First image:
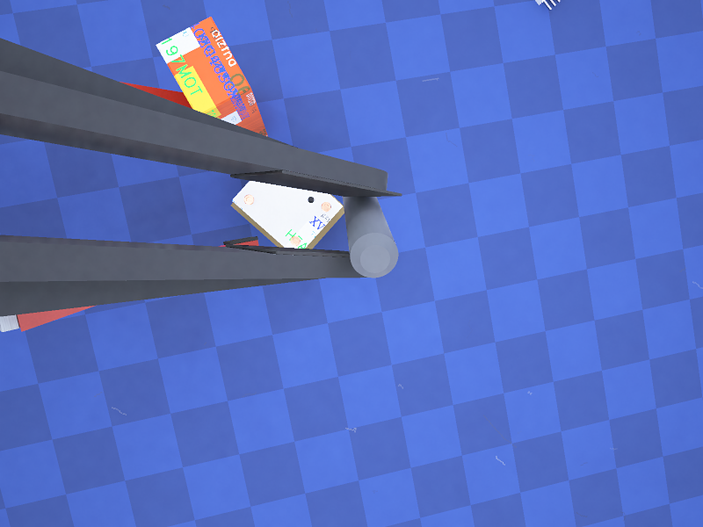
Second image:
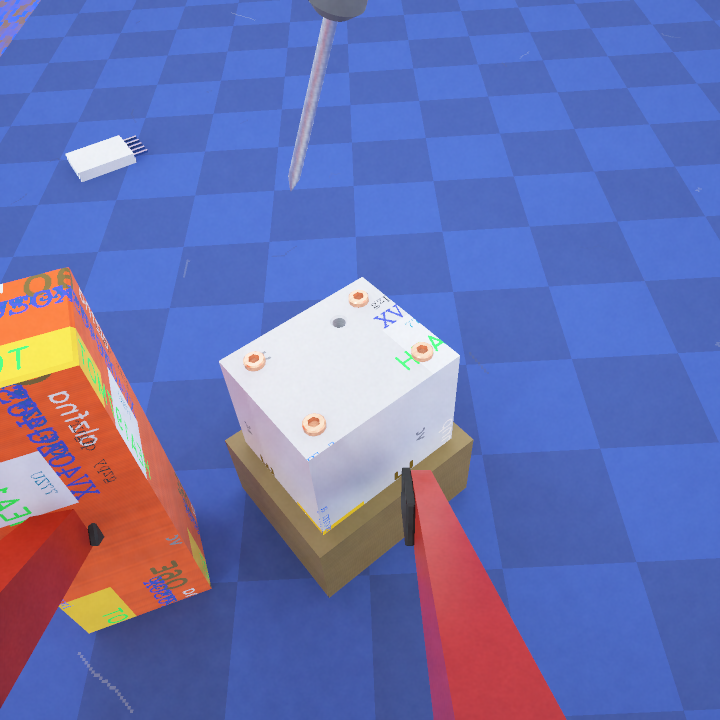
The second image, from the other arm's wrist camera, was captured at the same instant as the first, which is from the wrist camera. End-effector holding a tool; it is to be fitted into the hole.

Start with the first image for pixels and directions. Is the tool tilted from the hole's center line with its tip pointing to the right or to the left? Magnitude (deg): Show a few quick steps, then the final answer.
Tip at (351, 167)
50 mm back along its center line: (358, 197)
If it were straight, that would be at (368, 144)
The difference has a component of 8.2 px to the left
At about 3.2 px/mm, that's 8.2 / 3.2 = 2.6 mm
Its upper end leans asin(2.6 / 50) = 3° that way, so its tip points to the right
Answer: 3° right

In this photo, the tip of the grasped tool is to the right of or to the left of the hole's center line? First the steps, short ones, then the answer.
Tip at (351, 167), hole at (311, 199)
Gap along the axis ≈ 21.6 mm
Pushed straight in, it lands at (346, 174)
Its miss has a component of 35.3 px to the right
Scale that way ≈ 2.17 px/mm
Offset = 35.3 / 2.17 = 16.3 mm
Answer: right

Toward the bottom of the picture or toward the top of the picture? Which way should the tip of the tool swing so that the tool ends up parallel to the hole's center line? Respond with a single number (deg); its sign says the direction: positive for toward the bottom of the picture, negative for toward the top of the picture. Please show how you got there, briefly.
Tip at (351, 167)
50 mm back along its center line: (358, 197)
If it were straight, that would be at (368, 144)
The difference has a component of 51.8 px toward the bottom of the picture
At about 3.26 px/mm, that's 51.8 / 3.26 = 15.9 mm
Its upper end leans asin(15.9 / 50) = 19° that way, so its tip points toward the top of the picture
Answer: 19

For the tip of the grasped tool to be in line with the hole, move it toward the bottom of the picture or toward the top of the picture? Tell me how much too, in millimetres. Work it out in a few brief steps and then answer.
Tip at (351, 167), hole at (311, 199)
Gap along the axis ≈ 21.6 mm
Pushed straight in, it lands at (346, 174)
Its miss has a component of 25.5 px toward the top of the picture
Scale that way ≈ 2.19 px/mm
Offset = 25.5 / 2.19 = 11.6 mm
Answer: 11.6 mm down
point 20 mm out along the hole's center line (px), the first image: (311, 196)
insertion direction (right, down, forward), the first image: [-0.11, -0.06, 0.99]
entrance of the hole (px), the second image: (338, 321)
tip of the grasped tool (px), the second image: (290, 190)
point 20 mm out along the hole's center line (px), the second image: (331, 250)
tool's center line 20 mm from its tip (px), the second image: (309, 110)
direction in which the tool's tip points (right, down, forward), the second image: [-0.26, 0.55, 0.80]
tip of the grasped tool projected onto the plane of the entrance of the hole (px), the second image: (302, 267)

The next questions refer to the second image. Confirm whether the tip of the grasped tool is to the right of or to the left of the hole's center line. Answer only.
left

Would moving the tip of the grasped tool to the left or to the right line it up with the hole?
right

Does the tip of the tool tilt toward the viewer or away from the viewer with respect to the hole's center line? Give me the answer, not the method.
away

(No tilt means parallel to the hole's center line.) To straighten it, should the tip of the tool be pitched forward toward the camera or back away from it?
The tip should be pitched forward toward the camera.
